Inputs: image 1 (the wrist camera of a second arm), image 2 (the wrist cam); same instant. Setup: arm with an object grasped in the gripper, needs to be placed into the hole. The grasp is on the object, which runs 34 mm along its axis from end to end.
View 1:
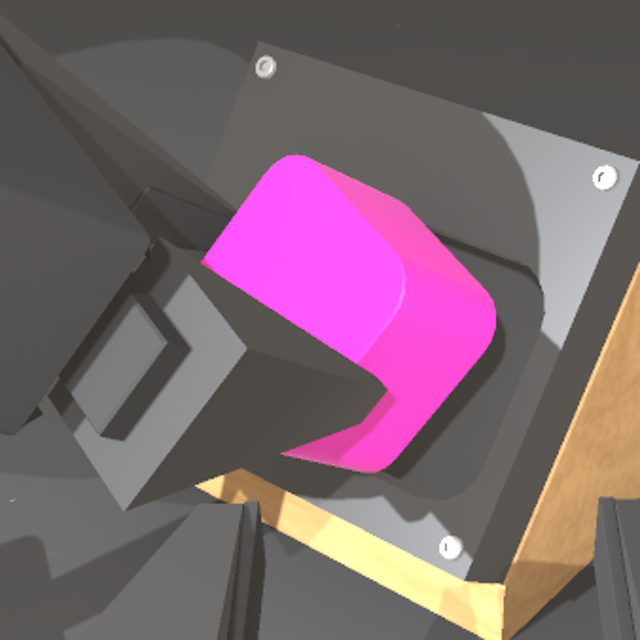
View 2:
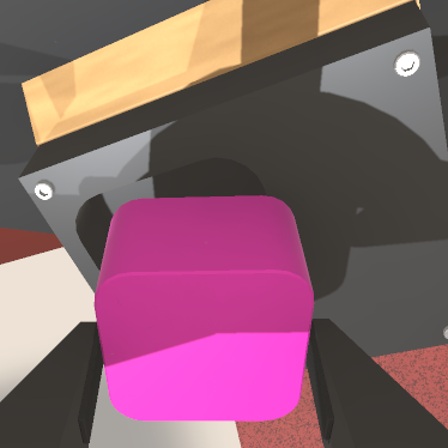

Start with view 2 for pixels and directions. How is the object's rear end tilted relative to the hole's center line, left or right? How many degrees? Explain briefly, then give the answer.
Leading end at (202, 273)
30 mm back along its center line: (203, 345)
If it were straight, that would be at (190, 349)
The difference has a component of 12.1 px right
At about 4.06 px/mm, that's 12.1 / 4.06 = 3.0 mm
Its rear end leans asin(3.0 / 30) = 6° that way, so its leading end points left
So: 6 degrees right
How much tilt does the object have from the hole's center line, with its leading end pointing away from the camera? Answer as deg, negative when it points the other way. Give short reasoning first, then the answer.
If it were straight, the object would be seen about 39° from end-on
It's seen about 36° from end-on
Its rear end leans 39 - 36 = 3° towards the camera, so its leading end points away from the camera
So: +3
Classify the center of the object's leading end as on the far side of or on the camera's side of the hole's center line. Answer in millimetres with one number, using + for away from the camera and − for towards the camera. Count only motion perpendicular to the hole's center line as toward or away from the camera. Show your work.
View 2: leading end at (202, 273), hole at (187, 258)
View 1: leading end at (378, 334), hole at (407, 354)
Let g be the gap along the axis, d the offset away from view 2's camera, and s the offset to the right in view 2
s ≈ 5.0 mm
In view 2 it looks 3.4 mm out along the axis: 0.62 g + 0.79 d - 0.02 s = 3.4
In view 1 it looks 7.6 mm out along the axis: 0.51 g - 0.48 d + 0.72 s = 7.6
Solving: g = 6.9 mm, d = -1.0 mm
So: -1.0
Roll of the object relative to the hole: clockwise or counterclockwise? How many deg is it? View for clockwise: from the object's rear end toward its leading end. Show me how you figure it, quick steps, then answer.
Across its leading end, its midline runs from (118, 275) to (288, 272)
Matched to the hole, that would run from (127, 298) to (284, 246)
So it's rolled about 21° clockwise
So: 21 degrees clockwise
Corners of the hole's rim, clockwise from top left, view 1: (356, 199), (563, 275), (461, 519), (267, 425)
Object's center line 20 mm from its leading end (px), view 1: (322, 315)
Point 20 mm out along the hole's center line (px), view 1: (362, 338)
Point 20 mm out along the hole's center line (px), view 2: (179, 303)
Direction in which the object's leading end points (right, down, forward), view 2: [0.03, -0.64, 0.77]
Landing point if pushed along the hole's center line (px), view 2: (205, 258)
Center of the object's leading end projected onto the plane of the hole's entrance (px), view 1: (393, 340)
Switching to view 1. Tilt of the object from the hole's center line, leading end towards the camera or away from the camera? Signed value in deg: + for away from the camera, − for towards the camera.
-7
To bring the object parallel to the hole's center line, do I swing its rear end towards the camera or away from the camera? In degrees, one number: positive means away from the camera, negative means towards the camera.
-7
